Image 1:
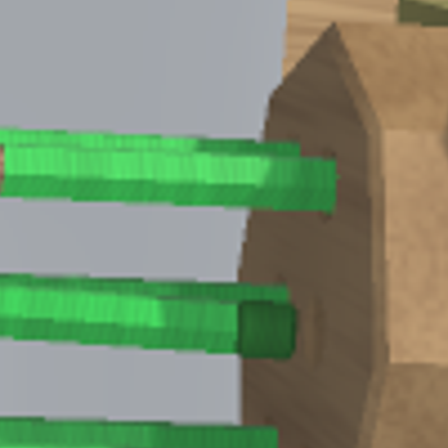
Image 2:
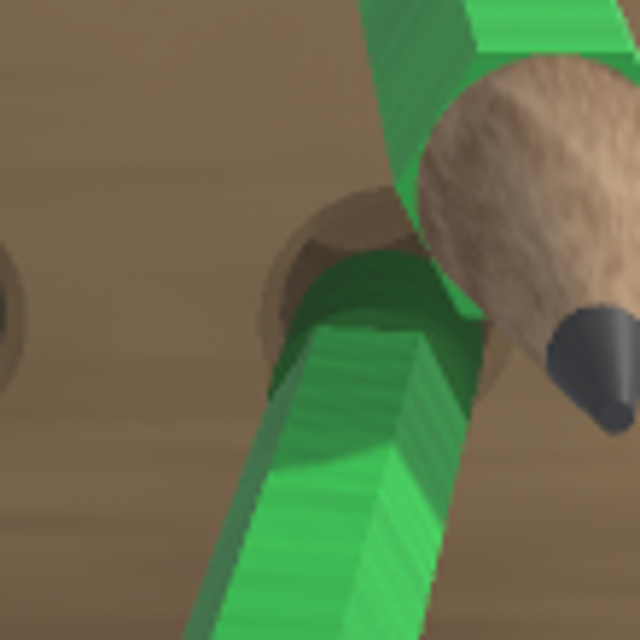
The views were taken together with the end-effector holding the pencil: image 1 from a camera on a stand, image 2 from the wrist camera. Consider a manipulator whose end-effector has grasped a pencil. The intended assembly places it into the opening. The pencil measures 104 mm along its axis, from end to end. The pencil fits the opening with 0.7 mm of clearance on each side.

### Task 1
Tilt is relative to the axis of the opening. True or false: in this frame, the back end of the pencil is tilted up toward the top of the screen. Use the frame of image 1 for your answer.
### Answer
True

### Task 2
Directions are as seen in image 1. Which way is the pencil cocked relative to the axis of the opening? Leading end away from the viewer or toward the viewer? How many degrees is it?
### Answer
9.8° toward

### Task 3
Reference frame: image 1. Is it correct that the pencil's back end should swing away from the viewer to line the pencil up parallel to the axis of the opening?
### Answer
no
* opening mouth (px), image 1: [314, 333]
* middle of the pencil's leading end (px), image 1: [295, 331]
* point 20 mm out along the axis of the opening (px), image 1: [203, 328]
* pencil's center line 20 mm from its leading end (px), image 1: [181, 323]
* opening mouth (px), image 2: [389, 317]
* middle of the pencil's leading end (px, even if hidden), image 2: [388, 340]
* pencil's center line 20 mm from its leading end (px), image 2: [343, 493]
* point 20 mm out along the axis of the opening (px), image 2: [417, 470]
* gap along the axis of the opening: 3.5 mm
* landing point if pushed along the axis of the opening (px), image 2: [383, 316]
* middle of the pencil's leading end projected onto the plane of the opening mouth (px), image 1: [314, 332]

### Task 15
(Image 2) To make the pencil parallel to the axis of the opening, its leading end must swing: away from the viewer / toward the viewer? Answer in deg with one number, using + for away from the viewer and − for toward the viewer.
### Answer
-2.5

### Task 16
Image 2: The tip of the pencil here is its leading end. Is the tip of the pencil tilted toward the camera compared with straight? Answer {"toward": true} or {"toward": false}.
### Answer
{"toward": false}
